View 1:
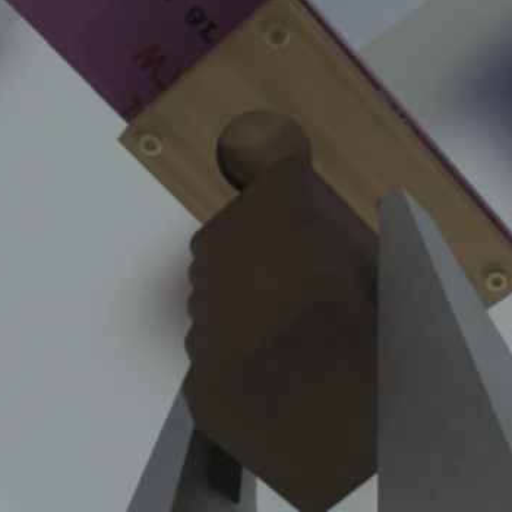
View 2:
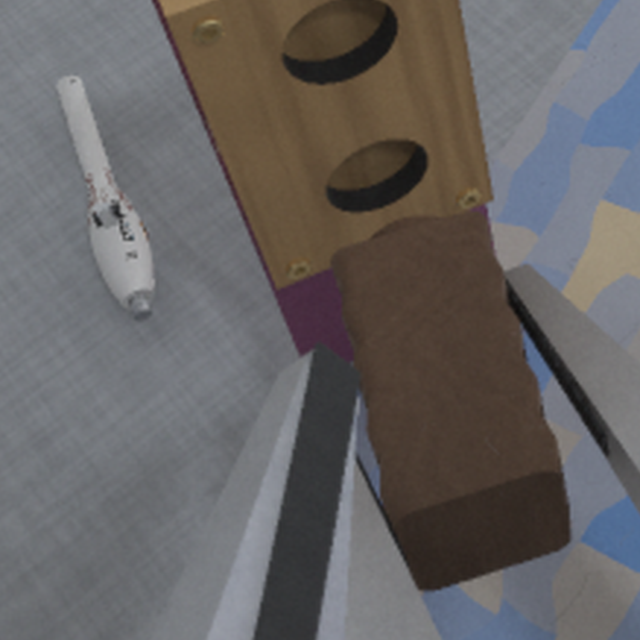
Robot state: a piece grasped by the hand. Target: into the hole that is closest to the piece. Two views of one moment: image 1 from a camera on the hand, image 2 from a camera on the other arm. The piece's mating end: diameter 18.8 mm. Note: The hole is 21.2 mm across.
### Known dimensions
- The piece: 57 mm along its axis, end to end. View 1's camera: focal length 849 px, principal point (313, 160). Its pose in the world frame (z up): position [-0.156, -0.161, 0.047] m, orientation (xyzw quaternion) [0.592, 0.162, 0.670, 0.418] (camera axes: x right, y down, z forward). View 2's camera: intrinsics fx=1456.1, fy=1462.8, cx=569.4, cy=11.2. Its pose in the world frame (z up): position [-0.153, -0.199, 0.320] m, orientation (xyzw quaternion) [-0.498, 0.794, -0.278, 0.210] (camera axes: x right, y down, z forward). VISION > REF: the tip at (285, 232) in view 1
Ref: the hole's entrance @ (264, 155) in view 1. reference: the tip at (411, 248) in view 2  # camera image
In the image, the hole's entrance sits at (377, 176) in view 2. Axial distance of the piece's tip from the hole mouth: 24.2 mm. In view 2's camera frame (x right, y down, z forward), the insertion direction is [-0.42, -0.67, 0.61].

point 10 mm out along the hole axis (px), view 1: (259, 172)
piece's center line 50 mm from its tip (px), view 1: (314, 383)
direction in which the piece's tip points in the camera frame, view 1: [-0.11, -0.34, 0.93]
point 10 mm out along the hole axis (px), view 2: (395, 215)
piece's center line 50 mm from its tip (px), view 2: (476, 494)
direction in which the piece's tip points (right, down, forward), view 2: [-0.28, -0.66, 0.70]
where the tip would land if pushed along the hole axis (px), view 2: (367, 150)
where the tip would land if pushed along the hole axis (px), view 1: (294, 183)
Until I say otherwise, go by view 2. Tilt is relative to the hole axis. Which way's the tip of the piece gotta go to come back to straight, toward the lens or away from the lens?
Toward
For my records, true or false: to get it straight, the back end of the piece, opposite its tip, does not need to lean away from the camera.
False
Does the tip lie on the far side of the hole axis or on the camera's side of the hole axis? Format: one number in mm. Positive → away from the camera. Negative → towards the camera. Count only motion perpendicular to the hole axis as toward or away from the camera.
-9.2
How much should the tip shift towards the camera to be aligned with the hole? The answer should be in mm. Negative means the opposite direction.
-9.2
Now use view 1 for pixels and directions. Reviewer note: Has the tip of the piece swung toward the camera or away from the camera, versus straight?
The tip has swung 3° away from the camera.
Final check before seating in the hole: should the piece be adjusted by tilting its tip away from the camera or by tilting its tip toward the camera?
It should be adjusted by tilting its tip 3° toward the camera.
